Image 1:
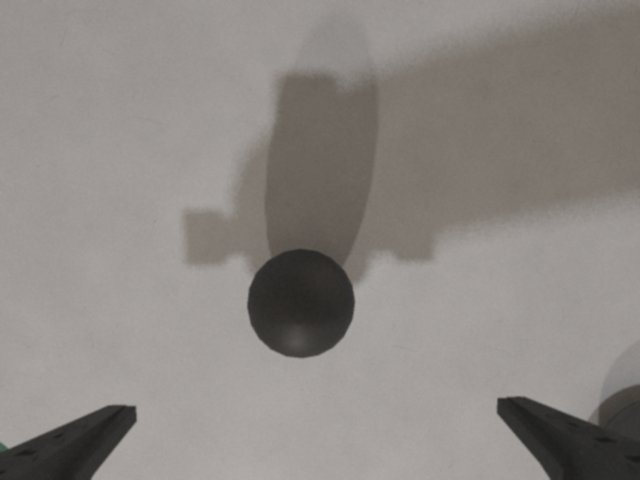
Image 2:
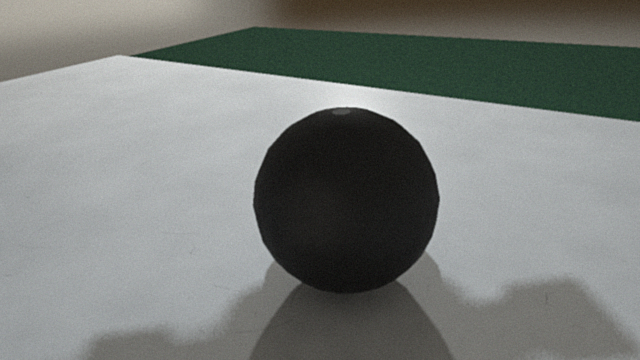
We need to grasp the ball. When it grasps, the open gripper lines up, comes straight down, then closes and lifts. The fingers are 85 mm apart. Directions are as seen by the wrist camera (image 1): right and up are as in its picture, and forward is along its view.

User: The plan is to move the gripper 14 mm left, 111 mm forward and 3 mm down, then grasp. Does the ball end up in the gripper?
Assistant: No

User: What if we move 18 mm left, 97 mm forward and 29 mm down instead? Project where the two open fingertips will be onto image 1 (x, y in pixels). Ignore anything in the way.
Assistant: (196, 381) and (368, 377)

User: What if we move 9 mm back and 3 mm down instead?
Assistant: (117, 444) and (514, 435)

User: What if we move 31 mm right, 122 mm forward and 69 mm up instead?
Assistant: (299, 189) and (450, 187)
